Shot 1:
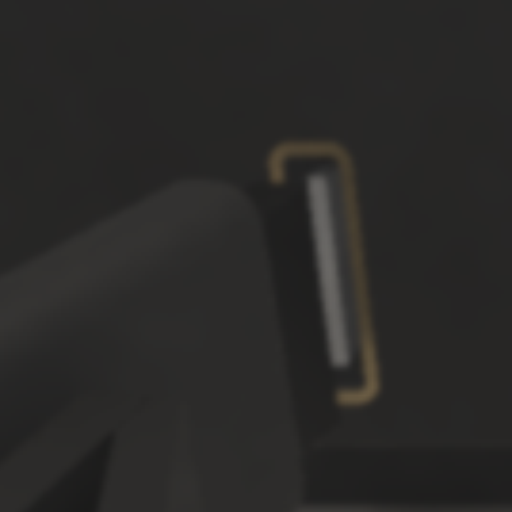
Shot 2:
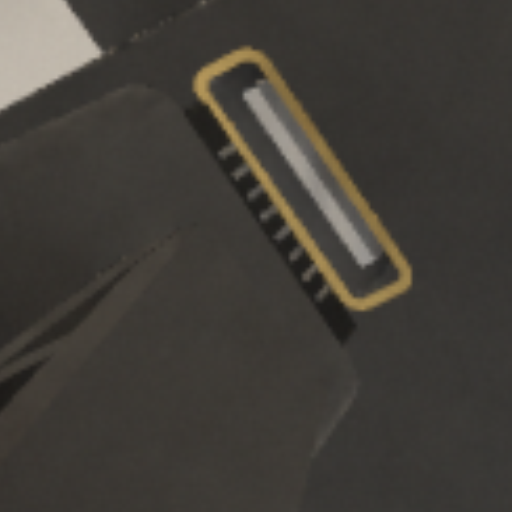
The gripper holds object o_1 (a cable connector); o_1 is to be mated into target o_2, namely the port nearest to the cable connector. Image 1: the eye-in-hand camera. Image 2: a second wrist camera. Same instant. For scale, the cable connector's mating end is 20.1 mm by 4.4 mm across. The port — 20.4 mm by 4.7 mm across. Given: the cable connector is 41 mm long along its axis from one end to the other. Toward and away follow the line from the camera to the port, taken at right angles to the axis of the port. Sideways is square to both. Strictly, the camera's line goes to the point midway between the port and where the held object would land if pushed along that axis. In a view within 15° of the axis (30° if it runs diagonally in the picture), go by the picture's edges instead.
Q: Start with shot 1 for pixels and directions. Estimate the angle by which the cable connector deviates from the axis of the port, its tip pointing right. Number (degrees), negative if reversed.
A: 10.4
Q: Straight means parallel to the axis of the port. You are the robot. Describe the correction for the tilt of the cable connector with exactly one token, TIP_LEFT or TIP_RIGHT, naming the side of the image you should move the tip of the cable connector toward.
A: TIP_LEFT
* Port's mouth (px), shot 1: (325, 276)
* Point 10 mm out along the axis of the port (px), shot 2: (250, 230)
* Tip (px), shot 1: (300, 306)
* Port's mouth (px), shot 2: (305, 182)
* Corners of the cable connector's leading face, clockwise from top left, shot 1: (253, 179), (307, 182), (344, 426), (292, 422)
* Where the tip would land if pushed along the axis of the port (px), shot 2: (301, 191)
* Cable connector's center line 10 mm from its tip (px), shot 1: (227, 360)
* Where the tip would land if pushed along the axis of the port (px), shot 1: (333, 271)
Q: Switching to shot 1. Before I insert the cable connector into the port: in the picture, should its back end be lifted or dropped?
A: Lifted
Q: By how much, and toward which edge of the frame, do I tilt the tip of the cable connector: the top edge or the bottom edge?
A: 2.3° toward the bottom edge
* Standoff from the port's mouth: 8.0 mm
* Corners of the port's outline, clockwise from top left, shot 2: (202, 82), (253, 56), (405, 278), (356, 302)
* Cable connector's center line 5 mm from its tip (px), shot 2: (237, 247)
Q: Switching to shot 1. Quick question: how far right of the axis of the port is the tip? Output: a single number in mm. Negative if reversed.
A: 0.7
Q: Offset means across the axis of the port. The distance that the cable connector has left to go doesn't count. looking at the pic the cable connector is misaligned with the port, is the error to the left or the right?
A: to the right
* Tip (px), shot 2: (257, 229)
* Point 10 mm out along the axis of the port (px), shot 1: (281, 320)
